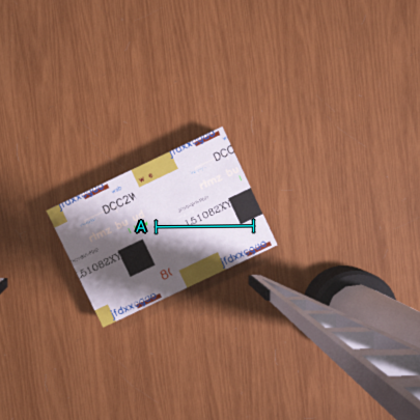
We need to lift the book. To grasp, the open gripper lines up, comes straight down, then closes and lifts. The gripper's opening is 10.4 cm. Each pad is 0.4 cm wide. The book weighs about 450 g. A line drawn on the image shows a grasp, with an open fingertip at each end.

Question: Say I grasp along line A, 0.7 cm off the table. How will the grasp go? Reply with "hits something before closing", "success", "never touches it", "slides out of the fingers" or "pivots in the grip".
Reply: hits something before closing
